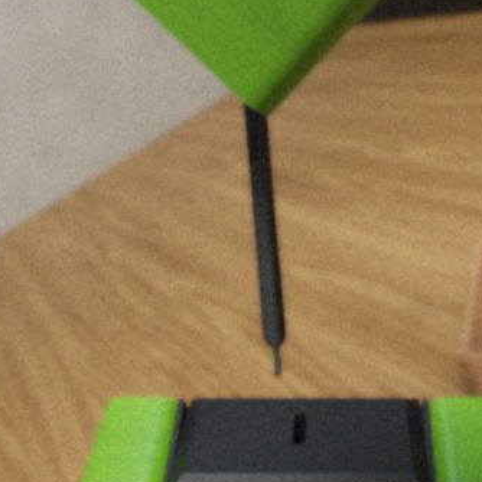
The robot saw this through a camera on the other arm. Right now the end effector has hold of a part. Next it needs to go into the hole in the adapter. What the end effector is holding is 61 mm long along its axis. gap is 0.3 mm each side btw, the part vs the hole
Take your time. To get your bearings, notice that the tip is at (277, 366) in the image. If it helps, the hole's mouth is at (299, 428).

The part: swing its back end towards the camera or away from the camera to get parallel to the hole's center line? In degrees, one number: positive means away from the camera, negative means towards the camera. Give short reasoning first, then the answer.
If it were straight, the part would be seen about 49° from end-on
It's seen about 50° from end-on
Its back end leans 50 - 49 = 1° away from the camera, so its tip points towards the camera
=> -1
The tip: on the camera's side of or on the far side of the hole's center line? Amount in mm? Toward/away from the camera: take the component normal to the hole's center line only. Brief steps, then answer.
Tip at (277, 366), hole at (299, 428)
Gap along the axis ≈ 7.1 mm
Pushed straight in, it lands at (281, 409)
Its miss has a component of 20.6 px away from the camera
Scale that way ≈ 5.74 px/mm
Offset = 20.6 / 5.74 = 3.6 mm
=> 3.6 mm to the far side
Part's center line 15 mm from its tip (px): (268, 258)
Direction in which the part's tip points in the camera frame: [0.00, 0.78, 0.62]
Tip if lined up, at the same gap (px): (296, 385)
